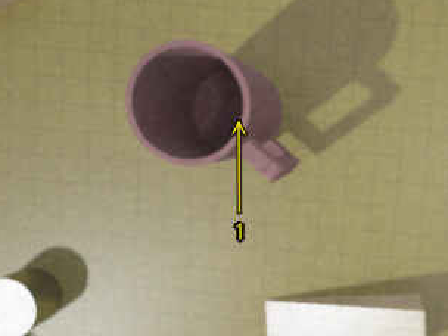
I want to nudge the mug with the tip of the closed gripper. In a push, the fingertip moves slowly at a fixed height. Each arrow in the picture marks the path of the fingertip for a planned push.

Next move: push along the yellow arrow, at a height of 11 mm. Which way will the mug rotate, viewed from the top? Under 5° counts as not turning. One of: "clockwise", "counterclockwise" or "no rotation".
no rotation
